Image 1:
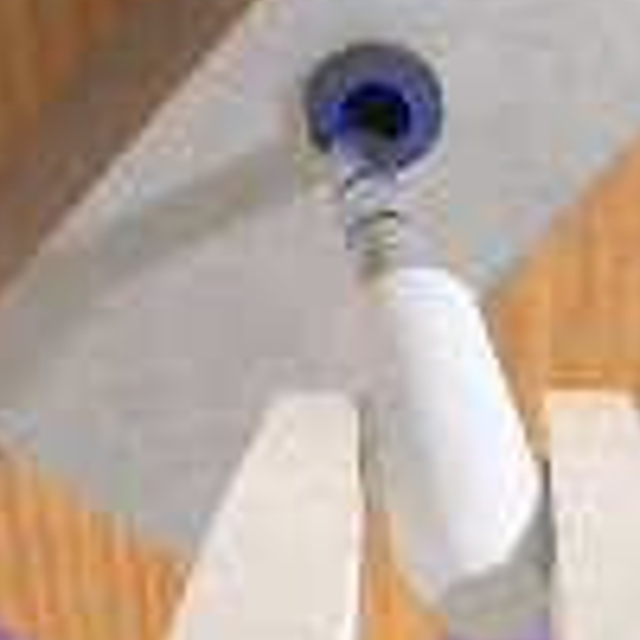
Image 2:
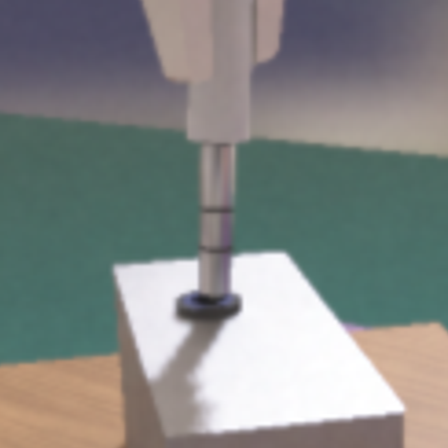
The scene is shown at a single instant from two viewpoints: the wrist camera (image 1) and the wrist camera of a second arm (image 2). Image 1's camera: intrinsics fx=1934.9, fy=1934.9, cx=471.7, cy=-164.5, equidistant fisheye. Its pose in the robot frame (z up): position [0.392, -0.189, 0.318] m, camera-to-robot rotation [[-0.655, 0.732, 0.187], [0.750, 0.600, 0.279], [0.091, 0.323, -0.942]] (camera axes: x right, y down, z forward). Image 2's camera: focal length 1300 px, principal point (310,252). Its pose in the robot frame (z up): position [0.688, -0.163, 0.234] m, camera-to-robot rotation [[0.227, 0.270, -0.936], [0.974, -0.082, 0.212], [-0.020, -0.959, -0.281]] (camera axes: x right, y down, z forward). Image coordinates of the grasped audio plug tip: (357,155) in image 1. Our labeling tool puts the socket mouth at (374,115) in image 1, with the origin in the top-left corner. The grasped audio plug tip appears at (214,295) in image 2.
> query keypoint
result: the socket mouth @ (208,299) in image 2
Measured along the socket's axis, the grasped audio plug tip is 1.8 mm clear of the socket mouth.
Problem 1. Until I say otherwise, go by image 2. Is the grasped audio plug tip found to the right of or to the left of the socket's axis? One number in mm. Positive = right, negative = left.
1.3
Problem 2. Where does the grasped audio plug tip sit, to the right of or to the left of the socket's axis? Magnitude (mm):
1.3 mm right
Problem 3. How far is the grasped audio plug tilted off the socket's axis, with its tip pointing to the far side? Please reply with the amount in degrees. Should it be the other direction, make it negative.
-4.5
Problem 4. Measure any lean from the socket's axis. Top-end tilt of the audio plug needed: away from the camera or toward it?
The top end needs tilting 4.5° toward the camera.
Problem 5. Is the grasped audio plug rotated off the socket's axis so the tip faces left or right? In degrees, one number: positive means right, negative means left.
-3.6
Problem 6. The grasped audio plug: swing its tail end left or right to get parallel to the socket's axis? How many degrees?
3.6 degrees left
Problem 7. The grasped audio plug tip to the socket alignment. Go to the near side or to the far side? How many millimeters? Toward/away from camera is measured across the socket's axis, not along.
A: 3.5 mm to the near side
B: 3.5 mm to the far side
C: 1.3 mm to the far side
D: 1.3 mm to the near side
B
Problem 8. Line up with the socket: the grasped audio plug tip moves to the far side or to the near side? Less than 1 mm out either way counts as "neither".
far side
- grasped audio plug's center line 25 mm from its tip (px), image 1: (399,294)
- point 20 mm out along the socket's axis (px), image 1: (385,221)
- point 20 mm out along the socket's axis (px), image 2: (203,198)
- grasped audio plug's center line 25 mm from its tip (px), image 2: (217,165)
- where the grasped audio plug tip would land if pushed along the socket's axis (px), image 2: (215,304)
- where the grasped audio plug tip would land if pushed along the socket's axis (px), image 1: (356,146)
